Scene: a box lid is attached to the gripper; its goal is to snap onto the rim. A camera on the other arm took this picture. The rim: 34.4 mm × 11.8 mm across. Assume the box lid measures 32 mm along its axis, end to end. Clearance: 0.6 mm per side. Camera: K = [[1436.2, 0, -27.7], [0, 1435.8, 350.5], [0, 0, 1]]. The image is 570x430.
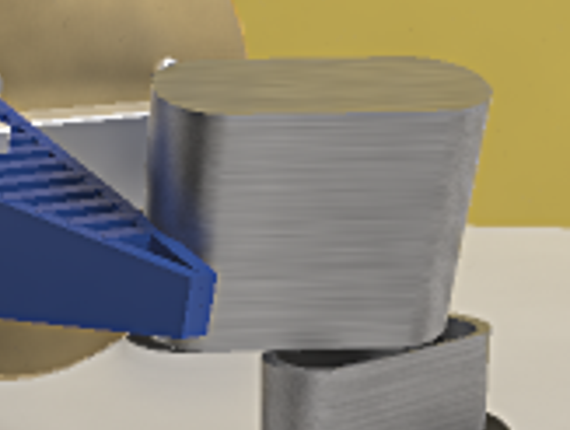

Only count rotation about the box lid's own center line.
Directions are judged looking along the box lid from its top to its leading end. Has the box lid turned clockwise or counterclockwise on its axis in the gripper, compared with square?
clockwise

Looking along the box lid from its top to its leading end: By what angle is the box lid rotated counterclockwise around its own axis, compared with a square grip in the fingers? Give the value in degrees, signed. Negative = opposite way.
-29
